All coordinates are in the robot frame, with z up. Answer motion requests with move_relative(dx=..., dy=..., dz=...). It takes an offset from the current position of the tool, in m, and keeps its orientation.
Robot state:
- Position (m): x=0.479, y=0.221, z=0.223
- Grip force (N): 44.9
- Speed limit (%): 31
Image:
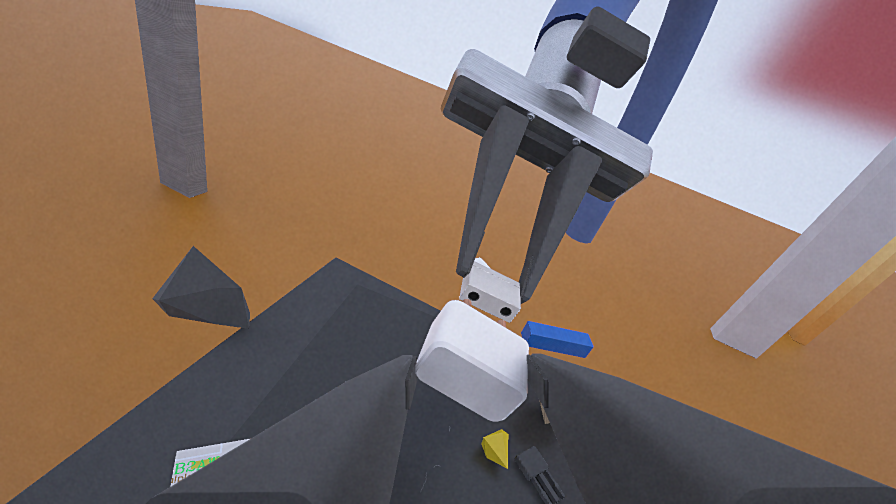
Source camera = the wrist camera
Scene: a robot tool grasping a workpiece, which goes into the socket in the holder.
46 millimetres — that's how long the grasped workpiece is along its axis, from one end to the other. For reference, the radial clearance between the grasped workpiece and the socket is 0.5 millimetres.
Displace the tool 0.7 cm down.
move_relative(dx=0.000, dy=0.000, dz=-0.007)
